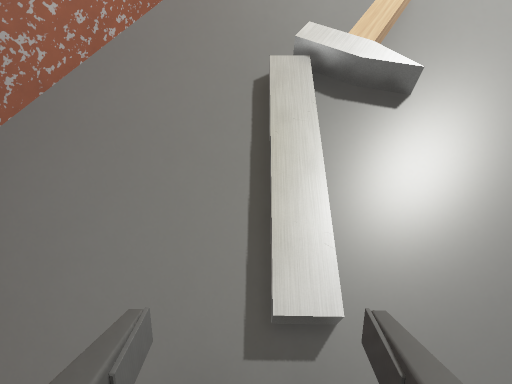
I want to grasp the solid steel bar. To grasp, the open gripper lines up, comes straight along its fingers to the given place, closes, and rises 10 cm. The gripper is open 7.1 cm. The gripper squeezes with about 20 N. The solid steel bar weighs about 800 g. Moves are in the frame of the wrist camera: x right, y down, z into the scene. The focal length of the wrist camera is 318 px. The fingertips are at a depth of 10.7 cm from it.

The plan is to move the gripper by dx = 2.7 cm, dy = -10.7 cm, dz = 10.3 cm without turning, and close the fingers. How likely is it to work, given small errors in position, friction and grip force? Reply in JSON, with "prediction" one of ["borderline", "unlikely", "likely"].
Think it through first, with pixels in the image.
Open fingertips: (242, 97) and (350, 98)
Their height above the table: 2.5 cm
Way in: clear.
Between the pads: nothing. They close 0.4 cm to the side of it.
Answer: {"prediction": "unlikely"}
